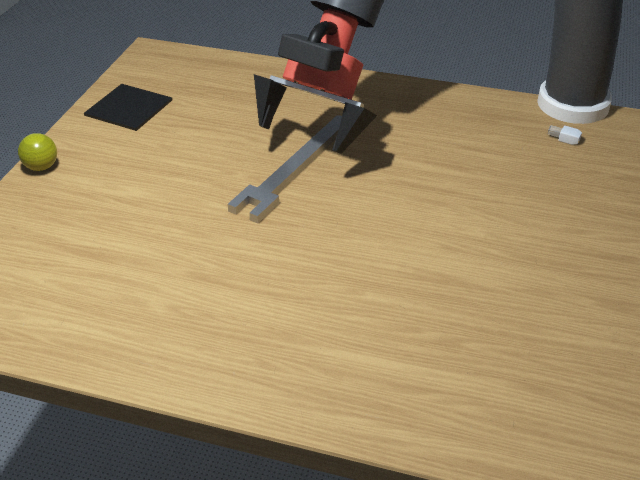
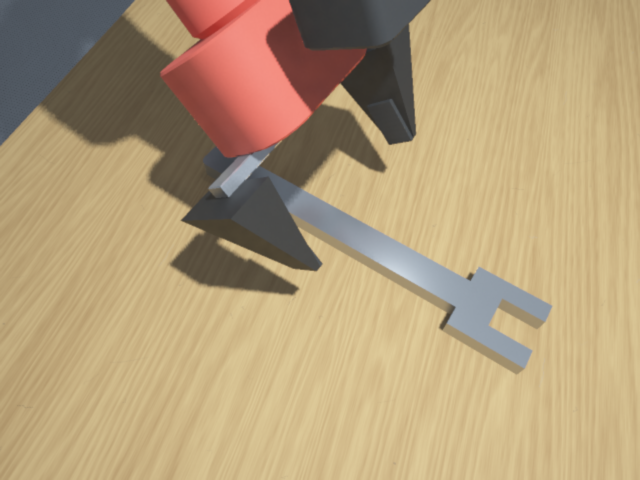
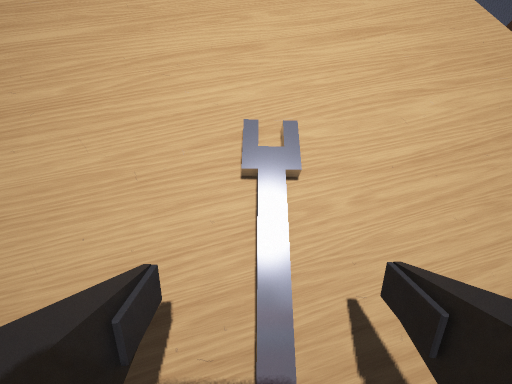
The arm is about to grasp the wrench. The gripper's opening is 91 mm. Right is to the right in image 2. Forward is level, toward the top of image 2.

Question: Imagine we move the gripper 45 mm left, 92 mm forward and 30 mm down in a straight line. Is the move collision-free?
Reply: No.
